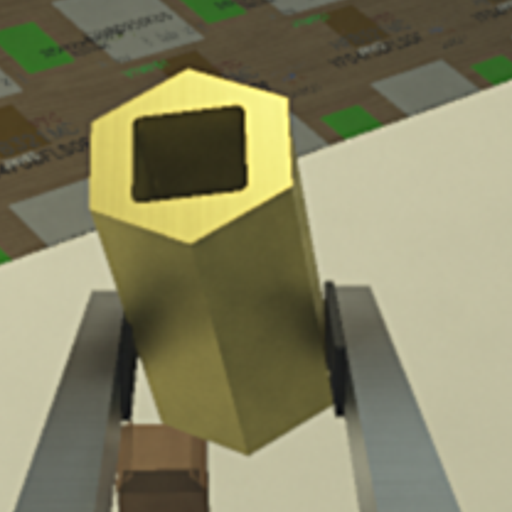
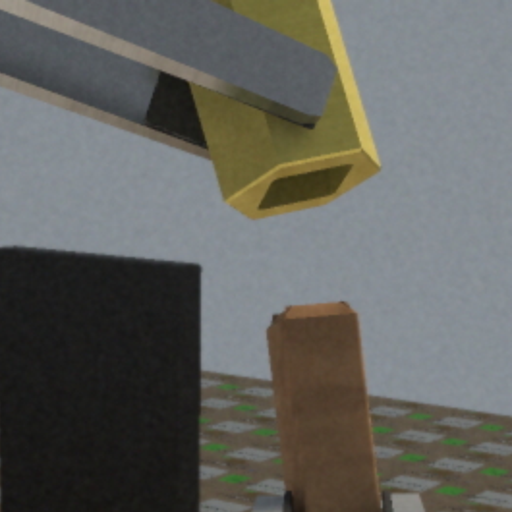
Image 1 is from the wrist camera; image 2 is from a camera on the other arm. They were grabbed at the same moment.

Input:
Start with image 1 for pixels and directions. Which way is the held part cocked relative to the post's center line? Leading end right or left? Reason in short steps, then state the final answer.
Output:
Leading end at [245, 374]
30 mm back along its center line: [196, 180]
If it were straight, that would be at [242, 144]
The difference has a component of 48.5 px left
At about 11.57 px/mm, that's 48.5 / 11.57 = 4.2 mm
Its rear end leans asin(4.2 / 30) = 8° that way, so its leading end points right
Final answer: right
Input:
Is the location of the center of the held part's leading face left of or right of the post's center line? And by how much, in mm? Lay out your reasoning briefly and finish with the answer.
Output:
Leading end at [245, 374], post at [161, 447]
Gap along the axis ≈ 12.7 mm
Pushed straight on, it lands at [246, 456]
Its miss has a component of 84.9 px right
Scale that way ≈ 9.59 px/mm
Offset = 84.9 / 9.59 = 8.9 mm
Final answer: right, 8.9 mm
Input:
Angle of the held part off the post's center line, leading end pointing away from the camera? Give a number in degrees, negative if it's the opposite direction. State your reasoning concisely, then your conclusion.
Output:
If it were straight, the held part would be seen about 42° from end-on
It's seen about 35° from end-on
Its rear end leans 42 - 35 = 7° toward the camera, so its leading end points away from the camera
Final answer: 7
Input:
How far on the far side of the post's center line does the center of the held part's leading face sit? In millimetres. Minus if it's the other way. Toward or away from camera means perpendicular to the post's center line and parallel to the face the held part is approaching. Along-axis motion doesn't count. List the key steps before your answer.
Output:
Image 1: leading end at [245, 374], post at [161, 447]
Image 2: leading end at [304, 187], post at [309, 307]
Let g be the gap along the axis, d the offset away from image 1's camera, and s the offset to the right in image 1
s ≈ 8.9 mm
In image 1 it looks 6.6 mm out along the axis: 0.64 g + 0.77 d - 0.03 s = 6.6
In image 2 it looks 13.8 mm out along the axis: 0.99 g - 0.04 d + 0.12 s = 13.8
Solving: g = 12.8 mm, d = -1.7 mm
Final answer: -1.7
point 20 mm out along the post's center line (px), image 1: [152, 315]
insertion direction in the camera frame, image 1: [0.04, 0.70, 0.71]
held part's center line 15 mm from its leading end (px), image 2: [268, 67]
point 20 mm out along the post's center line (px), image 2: [290, 144]
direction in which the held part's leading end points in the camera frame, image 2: [0.28, 0.96, -0.09]
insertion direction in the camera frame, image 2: [0.12, 0.99, 0.01]
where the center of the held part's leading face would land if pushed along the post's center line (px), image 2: [317, 296]
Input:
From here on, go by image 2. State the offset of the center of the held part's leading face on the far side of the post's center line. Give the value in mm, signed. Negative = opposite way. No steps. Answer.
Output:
-8.9
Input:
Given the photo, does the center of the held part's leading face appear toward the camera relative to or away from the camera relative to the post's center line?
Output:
toward
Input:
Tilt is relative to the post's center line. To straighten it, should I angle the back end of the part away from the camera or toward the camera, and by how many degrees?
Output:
Toward the camera, 5 degrees
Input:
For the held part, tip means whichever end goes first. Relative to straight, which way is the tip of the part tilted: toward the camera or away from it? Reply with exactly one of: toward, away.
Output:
toward
